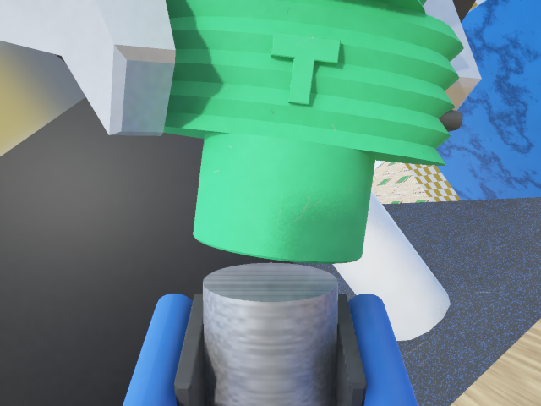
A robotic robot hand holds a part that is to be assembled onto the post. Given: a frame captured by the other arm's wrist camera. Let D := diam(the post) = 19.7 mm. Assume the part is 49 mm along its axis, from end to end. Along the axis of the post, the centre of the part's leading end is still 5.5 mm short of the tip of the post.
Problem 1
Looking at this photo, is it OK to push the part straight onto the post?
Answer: No. Tilt the part's rear end 7° left and 3° closer to the camera, pivoting on its leading end. Move the part 1 mm left and 1 mm farther from the camera. Then slide it straight on.
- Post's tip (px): [270, 279]
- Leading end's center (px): [277, 244]
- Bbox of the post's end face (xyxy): [202, 262, 338, 301]
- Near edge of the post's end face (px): [269, 301]
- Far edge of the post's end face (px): [270, 262]
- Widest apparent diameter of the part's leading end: 170 px
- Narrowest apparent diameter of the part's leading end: 26 px
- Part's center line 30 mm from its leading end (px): [304, 31]
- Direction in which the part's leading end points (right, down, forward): [-0.12, 0.99, 0.06]
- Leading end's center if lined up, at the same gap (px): [270, 242]
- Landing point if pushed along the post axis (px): [277, 282]
